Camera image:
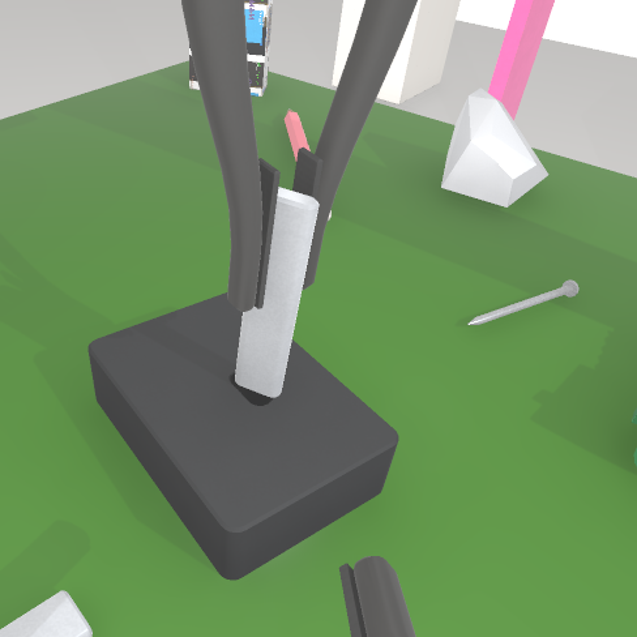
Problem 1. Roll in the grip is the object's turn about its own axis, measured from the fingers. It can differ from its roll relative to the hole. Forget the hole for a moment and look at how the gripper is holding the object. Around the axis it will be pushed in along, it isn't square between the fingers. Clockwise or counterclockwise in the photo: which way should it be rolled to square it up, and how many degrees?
clockwise, 31 degrees
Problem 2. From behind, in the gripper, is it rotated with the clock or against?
against
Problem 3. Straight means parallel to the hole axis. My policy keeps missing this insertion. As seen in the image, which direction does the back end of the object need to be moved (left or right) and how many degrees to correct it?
Left, 3 degrees
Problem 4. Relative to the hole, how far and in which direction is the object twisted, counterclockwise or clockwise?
It's twisted 31° counterclockwise.
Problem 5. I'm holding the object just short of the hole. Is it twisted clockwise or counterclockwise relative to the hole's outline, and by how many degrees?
Counterclockwise, 31 degrees.
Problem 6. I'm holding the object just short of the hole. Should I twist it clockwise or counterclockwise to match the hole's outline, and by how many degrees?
Clockwise, 31 degrees.
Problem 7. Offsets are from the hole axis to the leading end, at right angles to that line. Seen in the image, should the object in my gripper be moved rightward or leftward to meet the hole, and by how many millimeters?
Leftward, 2.1 mm
